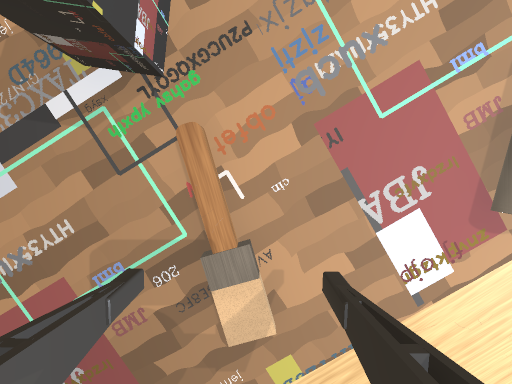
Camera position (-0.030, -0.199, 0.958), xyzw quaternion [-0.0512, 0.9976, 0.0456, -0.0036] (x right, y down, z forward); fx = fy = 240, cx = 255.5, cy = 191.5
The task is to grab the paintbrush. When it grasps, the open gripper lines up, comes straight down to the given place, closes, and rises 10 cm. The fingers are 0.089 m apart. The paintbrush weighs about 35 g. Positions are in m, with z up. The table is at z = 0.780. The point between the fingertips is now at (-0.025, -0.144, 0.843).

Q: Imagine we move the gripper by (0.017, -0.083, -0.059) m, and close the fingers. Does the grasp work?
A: Yes

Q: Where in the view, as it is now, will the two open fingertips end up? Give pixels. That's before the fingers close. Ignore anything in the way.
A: (166, 127) and (291, 130)

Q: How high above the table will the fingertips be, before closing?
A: 0.004 m

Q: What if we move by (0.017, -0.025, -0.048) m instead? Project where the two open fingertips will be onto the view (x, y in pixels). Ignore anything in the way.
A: (153, 209) and (282, 212)
